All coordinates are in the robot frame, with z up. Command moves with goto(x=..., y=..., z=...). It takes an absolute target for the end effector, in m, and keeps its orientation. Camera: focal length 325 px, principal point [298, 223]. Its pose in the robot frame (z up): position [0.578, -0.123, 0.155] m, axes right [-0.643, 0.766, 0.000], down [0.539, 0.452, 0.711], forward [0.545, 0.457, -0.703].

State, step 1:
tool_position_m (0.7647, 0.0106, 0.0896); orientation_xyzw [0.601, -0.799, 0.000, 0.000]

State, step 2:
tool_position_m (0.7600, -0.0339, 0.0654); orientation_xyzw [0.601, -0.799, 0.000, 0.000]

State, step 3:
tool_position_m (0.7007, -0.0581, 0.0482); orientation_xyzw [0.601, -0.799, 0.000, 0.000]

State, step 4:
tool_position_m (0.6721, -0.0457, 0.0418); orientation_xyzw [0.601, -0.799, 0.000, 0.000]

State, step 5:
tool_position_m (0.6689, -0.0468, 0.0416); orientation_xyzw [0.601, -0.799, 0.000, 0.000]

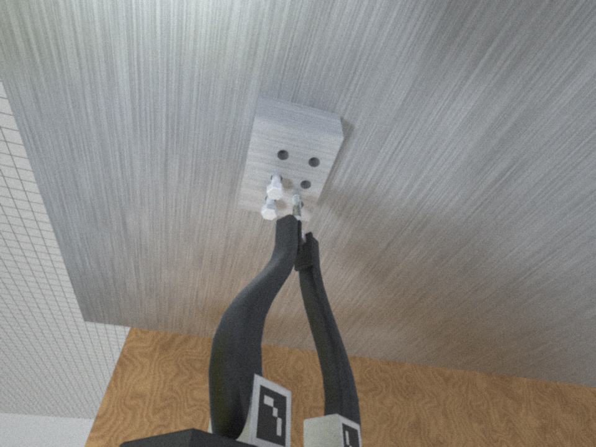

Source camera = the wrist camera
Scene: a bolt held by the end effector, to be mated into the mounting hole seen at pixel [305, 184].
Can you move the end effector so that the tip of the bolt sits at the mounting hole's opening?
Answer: goto(x=0.6588, y=-0.0491, z=0.0415)

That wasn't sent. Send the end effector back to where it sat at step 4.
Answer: goto(x=0.6721, y=-0.0457, z=0.0418)
